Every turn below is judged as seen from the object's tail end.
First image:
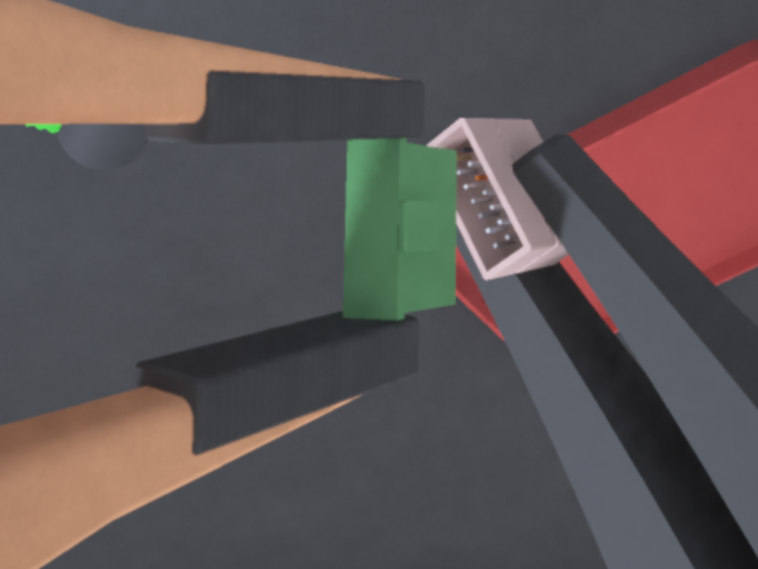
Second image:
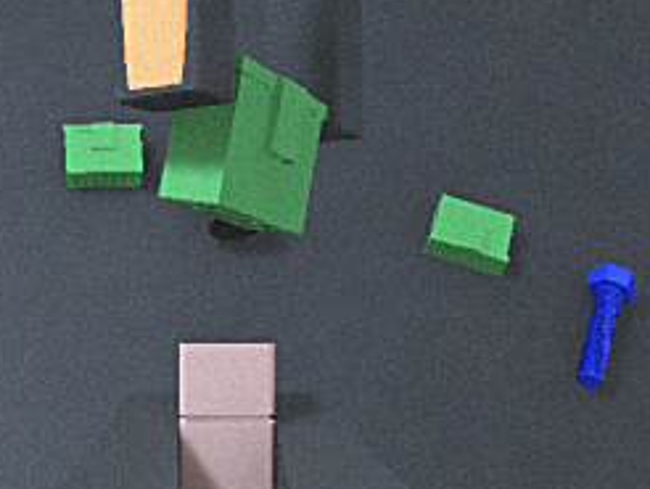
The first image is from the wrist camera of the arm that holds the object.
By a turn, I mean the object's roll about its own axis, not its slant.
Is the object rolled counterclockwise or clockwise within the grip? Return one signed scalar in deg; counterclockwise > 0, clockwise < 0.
4
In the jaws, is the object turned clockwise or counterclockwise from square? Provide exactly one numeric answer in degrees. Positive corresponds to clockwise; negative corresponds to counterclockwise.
-4
